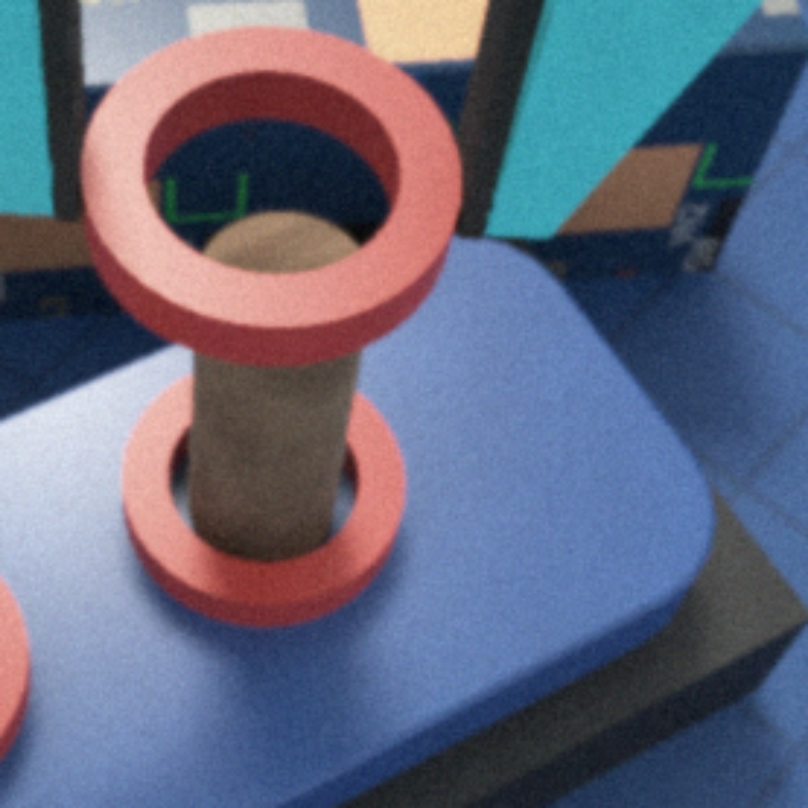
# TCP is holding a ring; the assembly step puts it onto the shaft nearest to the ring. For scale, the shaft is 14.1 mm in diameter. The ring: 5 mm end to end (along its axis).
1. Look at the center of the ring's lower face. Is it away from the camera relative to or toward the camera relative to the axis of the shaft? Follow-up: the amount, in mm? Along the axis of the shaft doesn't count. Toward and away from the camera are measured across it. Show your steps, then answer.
Leading end at [267, 214], shaft at [284, 283]
Gap along the axis ≈ 11.9 mm
Pushed straight on, it lands at [259, 310]
Its miss has a component of 29.1 px toward the camera
Scale that way ≈ 10.47 px/mm
Offset = 29.1 / 10.47 = 2.8 mm
=> toward, 2.8 mm
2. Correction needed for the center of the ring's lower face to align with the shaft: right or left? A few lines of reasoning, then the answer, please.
Leading end at [267, 214], shaft at [284, 283]
Gap along the axis ≈ 11.9 mm
Pushed straight on, it lands at [259, 310]
Its miss has a component of 22.7 px left
Scale that way ≈ 12.77 px/mm
Offset = 22.7 / 12.77 = 1.8 mm
=> right
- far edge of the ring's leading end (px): [282, 75]
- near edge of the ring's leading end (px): [252, 367]
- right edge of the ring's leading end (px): [450, 232]
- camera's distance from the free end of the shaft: 14.4 cm
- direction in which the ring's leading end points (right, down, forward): [-0.04, 0.46, 0.88]
